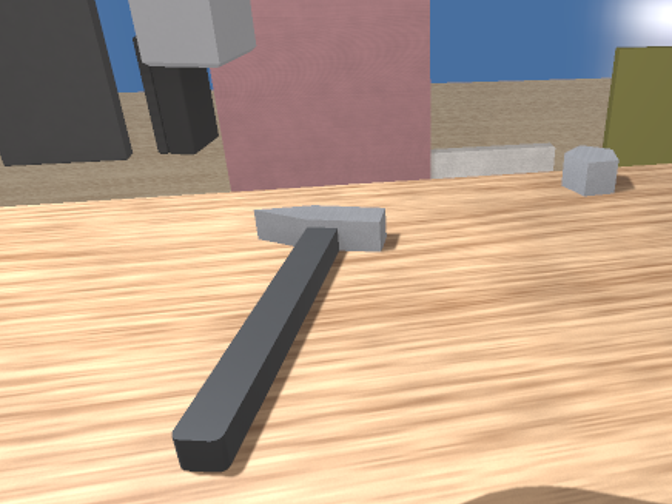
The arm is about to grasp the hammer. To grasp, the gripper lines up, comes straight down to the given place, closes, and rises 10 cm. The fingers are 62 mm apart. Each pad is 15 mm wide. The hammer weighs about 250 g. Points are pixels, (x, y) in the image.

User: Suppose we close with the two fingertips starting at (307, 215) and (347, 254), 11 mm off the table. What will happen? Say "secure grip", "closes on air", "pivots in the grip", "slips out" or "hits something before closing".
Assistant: secure grip
